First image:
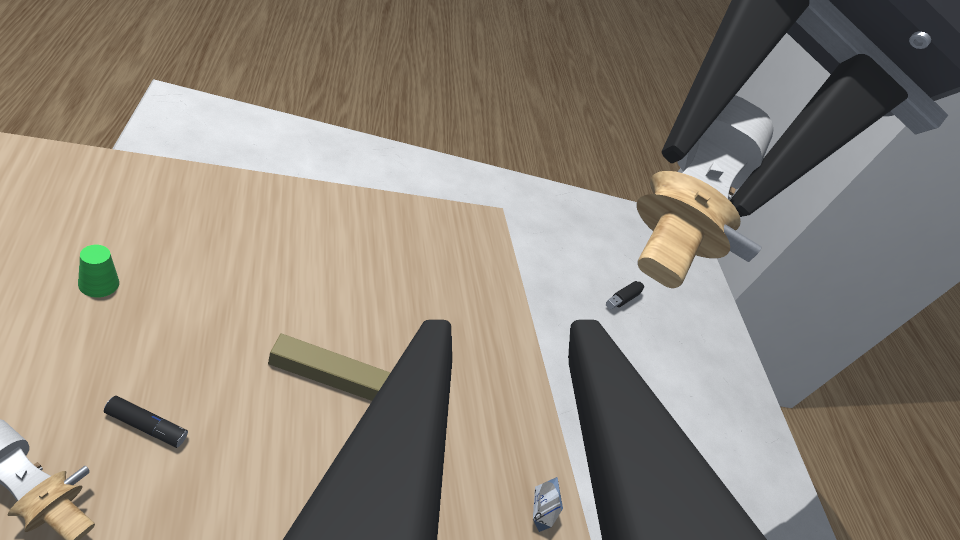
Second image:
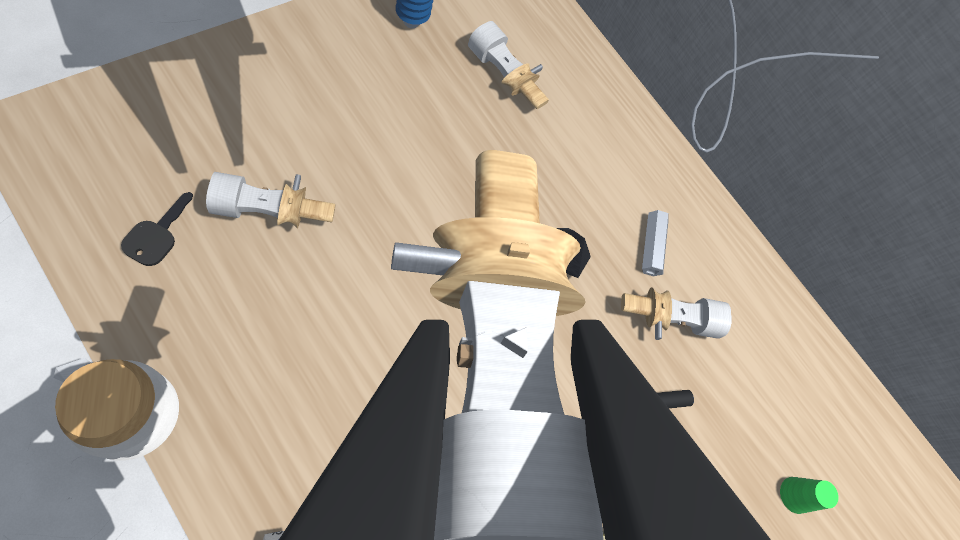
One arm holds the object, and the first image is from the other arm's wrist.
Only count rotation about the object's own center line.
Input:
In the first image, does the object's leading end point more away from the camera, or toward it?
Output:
toward
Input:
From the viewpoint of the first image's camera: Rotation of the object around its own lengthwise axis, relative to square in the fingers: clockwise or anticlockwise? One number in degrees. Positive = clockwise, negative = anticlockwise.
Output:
-13
